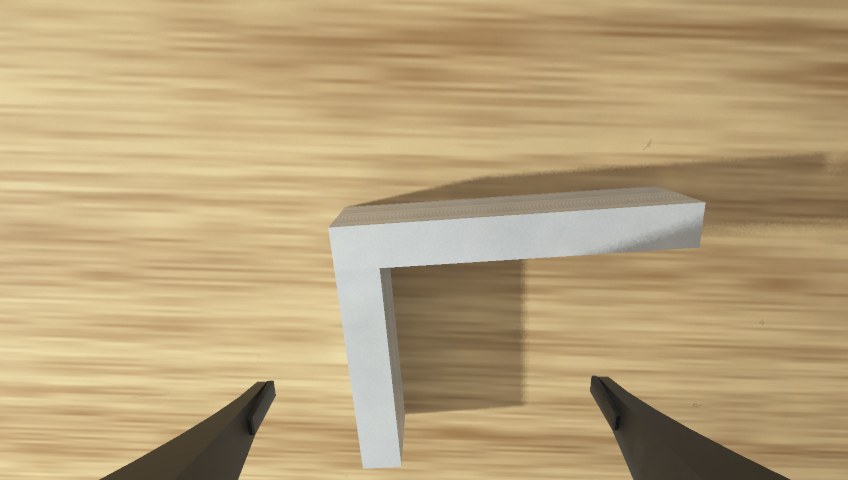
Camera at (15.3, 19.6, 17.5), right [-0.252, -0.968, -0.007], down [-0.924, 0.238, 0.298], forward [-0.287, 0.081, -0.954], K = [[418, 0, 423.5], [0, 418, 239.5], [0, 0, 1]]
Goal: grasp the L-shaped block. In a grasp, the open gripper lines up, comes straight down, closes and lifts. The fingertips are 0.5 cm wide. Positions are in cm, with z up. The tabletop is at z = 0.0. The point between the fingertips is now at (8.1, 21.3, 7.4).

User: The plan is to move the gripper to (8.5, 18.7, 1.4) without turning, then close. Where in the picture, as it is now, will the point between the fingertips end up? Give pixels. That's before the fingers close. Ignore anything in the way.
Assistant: (489, 270)

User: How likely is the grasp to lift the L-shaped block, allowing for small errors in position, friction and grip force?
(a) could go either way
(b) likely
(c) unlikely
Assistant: c
